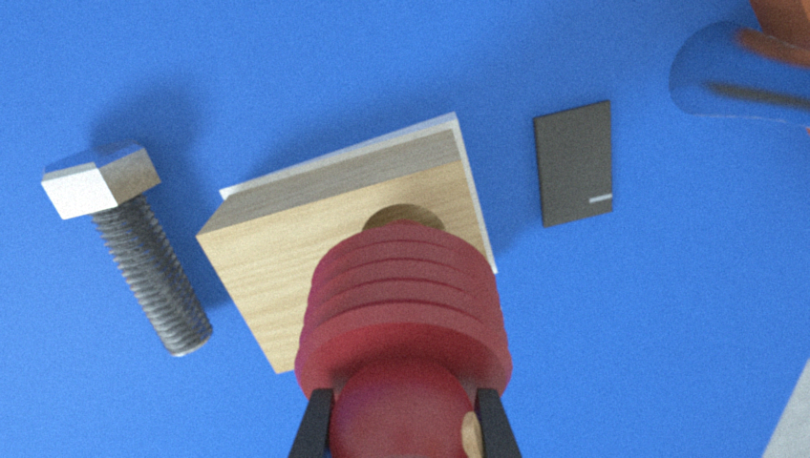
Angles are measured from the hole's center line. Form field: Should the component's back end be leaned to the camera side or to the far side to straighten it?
The back end should be leaned 11.8° to the camera side.

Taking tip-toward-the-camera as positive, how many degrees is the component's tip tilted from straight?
11.8 degrees

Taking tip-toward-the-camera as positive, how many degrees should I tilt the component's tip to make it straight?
-11.8 degrees

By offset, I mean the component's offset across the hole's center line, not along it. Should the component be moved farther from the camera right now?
Yes
